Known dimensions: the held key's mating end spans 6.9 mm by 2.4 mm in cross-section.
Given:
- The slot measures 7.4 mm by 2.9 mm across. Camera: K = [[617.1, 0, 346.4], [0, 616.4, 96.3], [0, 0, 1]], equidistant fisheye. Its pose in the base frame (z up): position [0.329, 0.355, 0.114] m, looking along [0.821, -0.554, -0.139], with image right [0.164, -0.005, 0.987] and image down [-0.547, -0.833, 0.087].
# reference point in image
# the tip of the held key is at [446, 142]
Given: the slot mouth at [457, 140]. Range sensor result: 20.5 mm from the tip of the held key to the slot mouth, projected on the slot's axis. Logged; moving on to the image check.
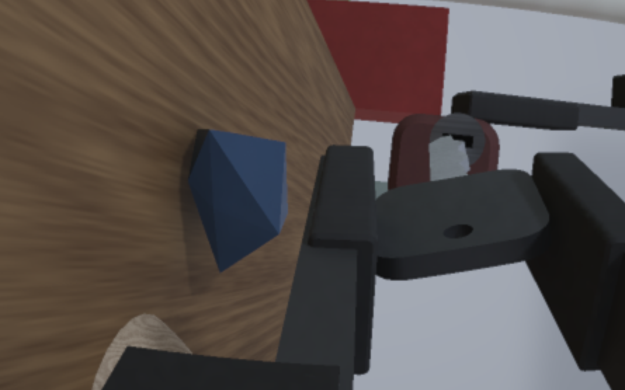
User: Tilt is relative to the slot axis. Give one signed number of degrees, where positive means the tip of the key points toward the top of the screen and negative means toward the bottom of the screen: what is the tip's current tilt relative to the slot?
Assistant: 18
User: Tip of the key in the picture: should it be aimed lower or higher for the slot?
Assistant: lower
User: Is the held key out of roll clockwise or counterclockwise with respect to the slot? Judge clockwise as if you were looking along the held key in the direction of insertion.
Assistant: Counterclockwise
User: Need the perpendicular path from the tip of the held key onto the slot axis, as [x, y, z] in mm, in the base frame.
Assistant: [0.2, 0.4, 2.1]
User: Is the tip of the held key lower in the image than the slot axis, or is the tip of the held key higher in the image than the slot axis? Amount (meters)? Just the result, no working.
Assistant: 0.0002 m lower
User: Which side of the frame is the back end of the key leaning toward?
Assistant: Right
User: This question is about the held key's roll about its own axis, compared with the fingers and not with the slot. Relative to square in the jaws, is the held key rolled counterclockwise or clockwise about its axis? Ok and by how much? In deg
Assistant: 14° counterclockwise
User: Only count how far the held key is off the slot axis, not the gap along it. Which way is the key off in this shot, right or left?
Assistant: It's off to the left.
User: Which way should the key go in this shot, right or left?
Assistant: It should go right.
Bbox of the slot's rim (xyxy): [441, 133, 473, 148]
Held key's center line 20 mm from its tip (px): [451, 178]
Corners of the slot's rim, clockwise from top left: [442, 133], [473, 136], [472, 148], [441, 145]
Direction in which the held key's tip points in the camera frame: [0.11, -0.24, 0.97]
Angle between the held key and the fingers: 5°
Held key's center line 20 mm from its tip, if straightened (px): [444, 142]
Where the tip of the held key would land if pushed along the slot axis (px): [448, 141]
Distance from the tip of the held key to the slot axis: 0.0021 m
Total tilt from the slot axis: 18°
